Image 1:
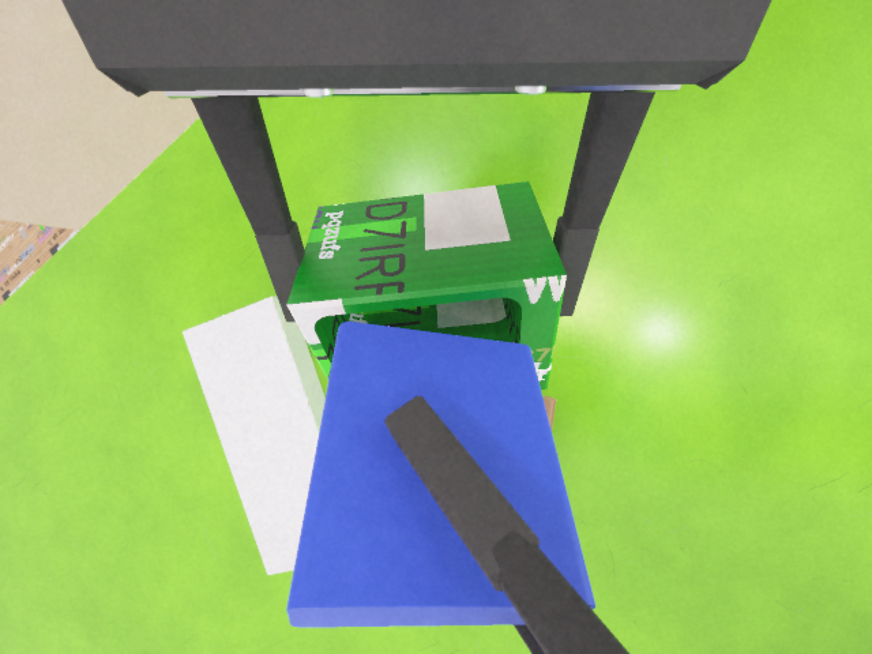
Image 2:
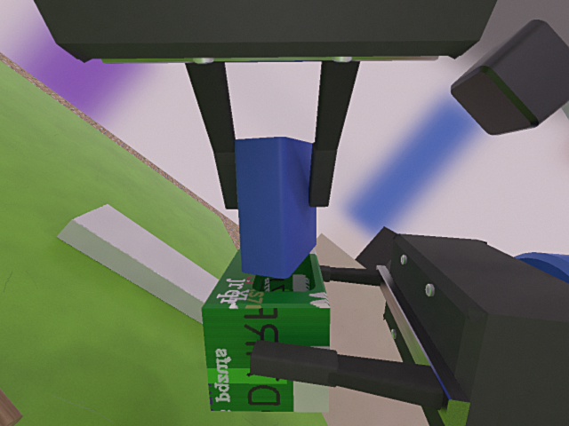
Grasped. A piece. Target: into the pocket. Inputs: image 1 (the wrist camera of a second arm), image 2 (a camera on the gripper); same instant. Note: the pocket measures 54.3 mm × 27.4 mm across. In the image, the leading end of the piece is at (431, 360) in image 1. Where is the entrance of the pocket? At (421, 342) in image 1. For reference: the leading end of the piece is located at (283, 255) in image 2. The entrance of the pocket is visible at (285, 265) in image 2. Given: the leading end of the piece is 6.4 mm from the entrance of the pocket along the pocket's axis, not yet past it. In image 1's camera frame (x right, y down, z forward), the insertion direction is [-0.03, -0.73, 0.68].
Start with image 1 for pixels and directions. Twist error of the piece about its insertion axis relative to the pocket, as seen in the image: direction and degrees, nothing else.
clockwise 19.5°

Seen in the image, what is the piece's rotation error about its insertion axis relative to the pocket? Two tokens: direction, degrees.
clockwise 19.5

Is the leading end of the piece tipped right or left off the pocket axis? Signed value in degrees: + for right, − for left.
0.0

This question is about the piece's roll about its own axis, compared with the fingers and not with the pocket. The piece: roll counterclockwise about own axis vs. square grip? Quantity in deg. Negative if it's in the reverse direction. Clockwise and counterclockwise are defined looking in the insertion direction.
-23.3

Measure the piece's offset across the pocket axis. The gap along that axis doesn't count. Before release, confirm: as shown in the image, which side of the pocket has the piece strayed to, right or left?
Right

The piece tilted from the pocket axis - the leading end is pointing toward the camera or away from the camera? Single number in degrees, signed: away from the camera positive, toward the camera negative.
0.0
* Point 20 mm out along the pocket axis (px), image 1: (422, 405)
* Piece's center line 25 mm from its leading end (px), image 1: (434, 449)
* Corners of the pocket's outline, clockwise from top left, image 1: (307, 317), (523, 295), (518, 363), (339, 380)
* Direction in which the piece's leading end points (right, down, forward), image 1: [-0.03, -0.73, 0.68]
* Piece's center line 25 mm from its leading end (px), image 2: (282, 206)
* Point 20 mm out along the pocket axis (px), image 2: (284, 228)
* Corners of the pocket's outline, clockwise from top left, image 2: (264, 248), (308, 248), (316, 291), (250, 291)
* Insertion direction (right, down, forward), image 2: [0.02, 0.98, 0.19]
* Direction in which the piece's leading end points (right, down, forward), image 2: [0.02, 0.98, 0.19]
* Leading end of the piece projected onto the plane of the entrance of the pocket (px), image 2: (284, 267)
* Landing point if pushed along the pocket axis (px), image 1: (430, 342)
